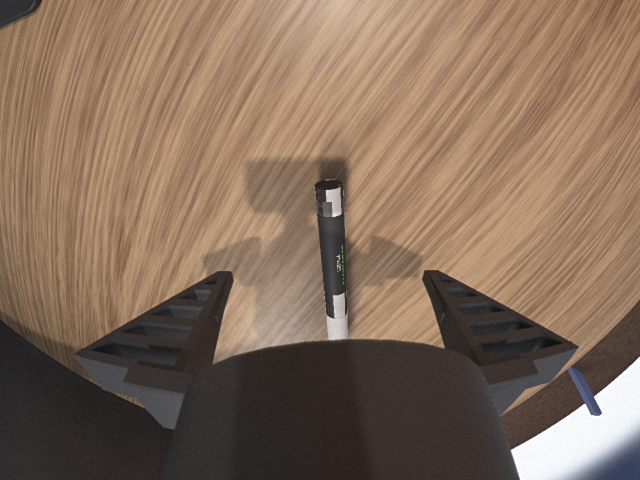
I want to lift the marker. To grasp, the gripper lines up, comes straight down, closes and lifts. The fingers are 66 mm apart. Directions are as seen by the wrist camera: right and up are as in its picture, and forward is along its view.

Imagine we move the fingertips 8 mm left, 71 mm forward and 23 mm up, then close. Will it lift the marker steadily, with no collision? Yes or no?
No

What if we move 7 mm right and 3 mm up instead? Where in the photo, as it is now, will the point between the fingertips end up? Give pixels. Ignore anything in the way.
(349, 267)

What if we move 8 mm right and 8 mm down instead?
(351, 299)
